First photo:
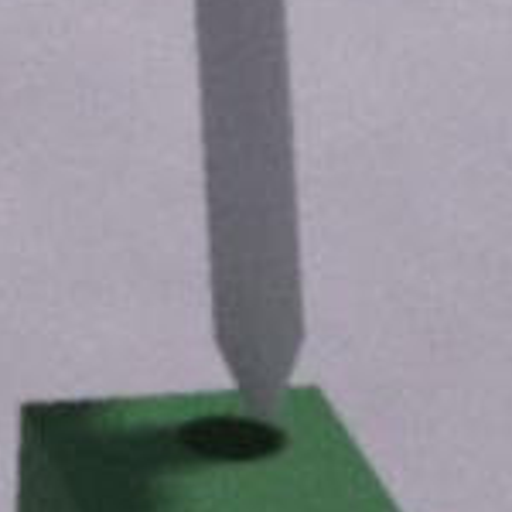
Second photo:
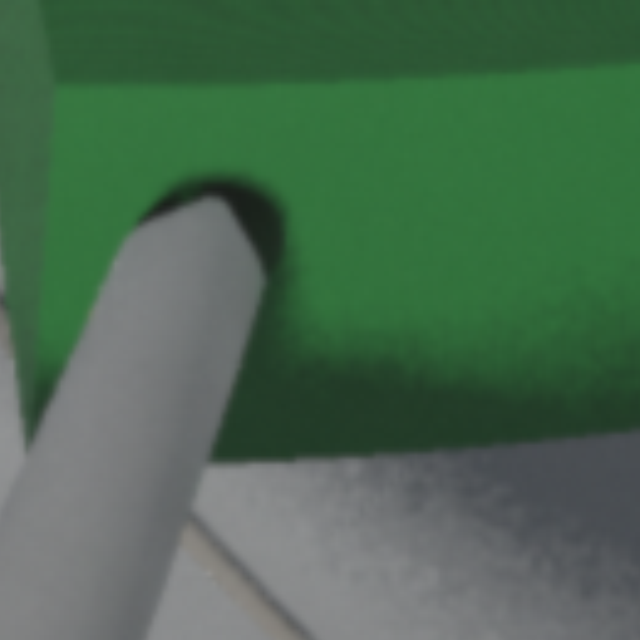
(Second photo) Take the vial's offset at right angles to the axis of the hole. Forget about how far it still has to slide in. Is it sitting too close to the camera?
Yes
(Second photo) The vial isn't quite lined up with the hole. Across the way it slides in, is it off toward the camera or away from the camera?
toward
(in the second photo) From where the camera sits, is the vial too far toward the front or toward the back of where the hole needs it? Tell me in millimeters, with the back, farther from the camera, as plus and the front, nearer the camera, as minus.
-4.1 mm
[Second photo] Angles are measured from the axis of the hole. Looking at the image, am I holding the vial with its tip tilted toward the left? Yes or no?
No
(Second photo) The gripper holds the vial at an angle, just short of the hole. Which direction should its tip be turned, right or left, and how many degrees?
Left, 18 degrees
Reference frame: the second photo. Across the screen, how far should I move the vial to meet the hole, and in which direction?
1.1 mm to the left
